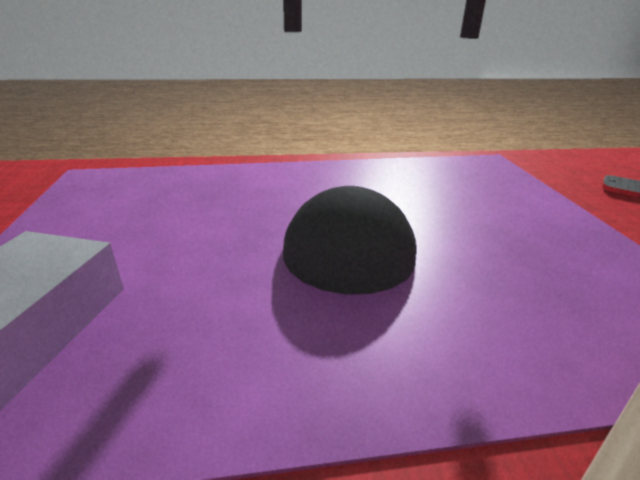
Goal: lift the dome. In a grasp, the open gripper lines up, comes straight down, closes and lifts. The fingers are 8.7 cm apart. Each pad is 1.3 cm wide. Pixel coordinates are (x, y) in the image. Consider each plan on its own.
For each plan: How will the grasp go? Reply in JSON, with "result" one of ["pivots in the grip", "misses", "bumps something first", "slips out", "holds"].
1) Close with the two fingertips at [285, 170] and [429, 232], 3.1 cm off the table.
{"result": "slips out"}
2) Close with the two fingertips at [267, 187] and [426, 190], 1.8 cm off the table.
{"result": "misses"}
